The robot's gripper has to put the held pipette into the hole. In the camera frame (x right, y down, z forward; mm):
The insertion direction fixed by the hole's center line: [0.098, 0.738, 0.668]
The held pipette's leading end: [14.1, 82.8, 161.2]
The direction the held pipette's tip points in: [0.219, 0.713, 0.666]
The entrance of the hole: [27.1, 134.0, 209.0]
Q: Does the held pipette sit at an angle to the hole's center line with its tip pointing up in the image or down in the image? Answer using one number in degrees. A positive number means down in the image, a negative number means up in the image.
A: -0.8
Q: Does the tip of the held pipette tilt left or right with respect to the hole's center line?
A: right
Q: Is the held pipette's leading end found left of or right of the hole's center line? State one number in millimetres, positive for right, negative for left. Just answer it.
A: -6.0
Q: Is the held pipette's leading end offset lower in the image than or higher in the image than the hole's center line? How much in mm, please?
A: lower, 1.0 mm
